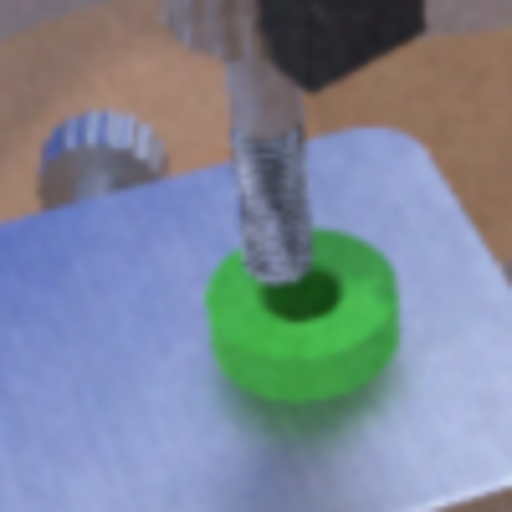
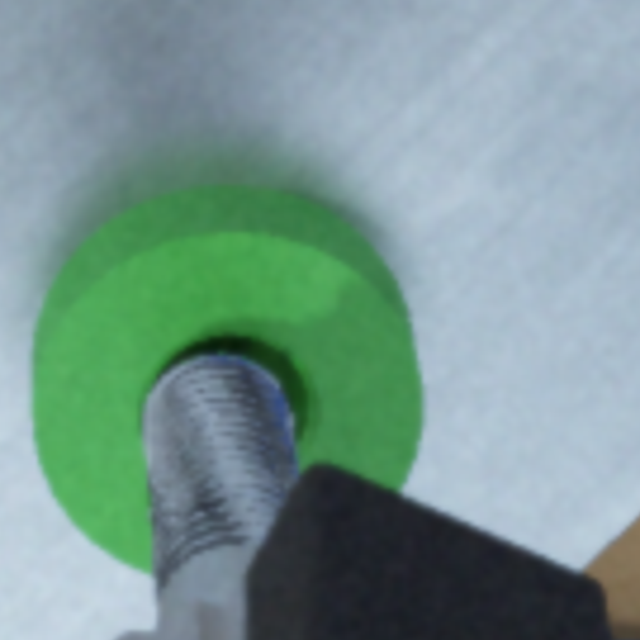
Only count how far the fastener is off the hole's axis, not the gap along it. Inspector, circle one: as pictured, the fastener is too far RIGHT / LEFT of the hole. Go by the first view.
Left

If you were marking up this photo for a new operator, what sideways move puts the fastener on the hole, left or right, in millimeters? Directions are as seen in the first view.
Right, 2.2 mm

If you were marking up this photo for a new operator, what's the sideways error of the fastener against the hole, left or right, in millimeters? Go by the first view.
Left, 2.2 mm
